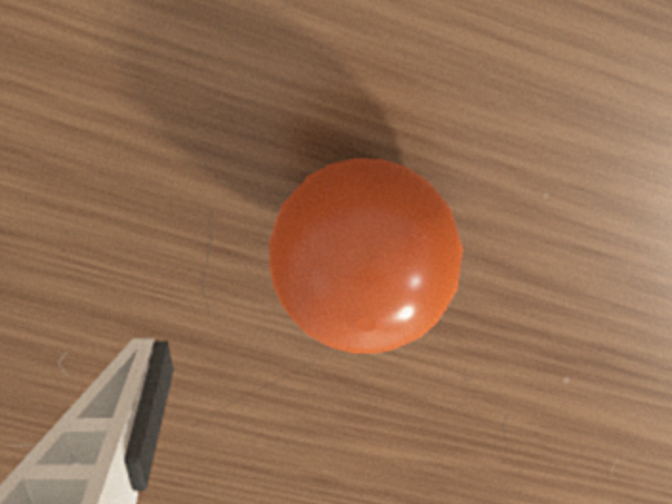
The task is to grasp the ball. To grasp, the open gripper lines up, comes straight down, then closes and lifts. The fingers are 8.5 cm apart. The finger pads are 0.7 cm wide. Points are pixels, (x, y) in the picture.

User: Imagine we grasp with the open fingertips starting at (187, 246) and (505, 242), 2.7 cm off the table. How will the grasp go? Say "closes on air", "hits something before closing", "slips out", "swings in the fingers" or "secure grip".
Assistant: secure grip
